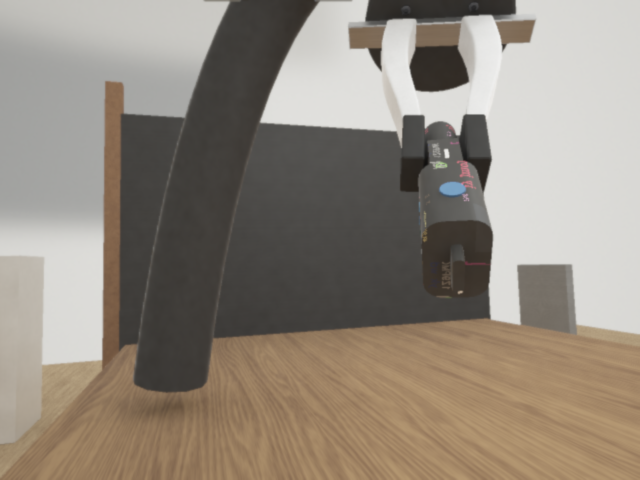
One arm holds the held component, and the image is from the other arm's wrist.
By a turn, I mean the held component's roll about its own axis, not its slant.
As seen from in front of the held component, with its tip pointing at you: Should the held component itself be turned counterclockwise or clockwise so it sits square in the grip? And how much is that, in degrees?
5.1 degrees clockwise
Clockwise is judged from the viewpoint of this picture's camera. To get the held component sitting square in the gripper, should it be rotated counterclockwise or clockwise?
clockwise
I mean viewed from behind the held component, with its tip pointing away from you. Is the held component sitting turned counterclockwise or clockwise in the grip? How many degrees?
5.1 degrees clockwise
